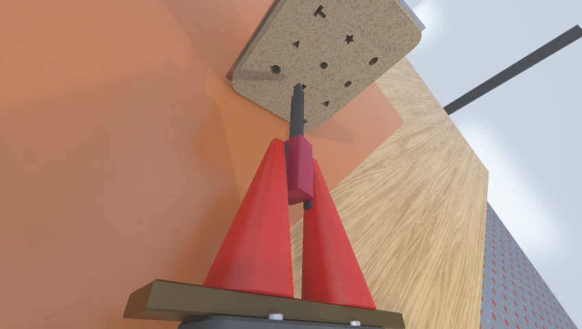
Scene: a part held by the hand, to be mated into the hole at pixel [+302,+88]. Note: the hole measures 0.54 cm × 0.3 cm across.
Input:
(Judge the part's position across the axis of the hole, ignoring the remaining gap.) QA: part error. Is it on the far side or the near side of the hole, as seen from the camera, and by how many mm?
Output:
Near side, 7.5 mm
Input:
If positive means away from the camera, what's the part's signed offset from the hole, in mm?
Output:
-7.5 mm
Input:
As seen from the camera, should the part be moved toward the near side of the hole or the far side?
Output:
far
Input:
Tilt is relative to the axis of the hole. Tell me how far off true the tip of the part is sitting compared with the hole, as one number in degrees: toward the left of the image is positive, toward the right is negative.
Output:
-2°
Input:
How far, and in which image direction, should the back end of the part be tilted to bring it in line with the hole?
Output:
2° to the right
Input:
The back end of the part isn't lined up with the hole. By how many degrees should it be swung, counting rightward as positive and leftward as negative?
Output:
+2°
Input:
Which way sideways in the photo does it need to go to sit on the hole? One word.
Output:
right
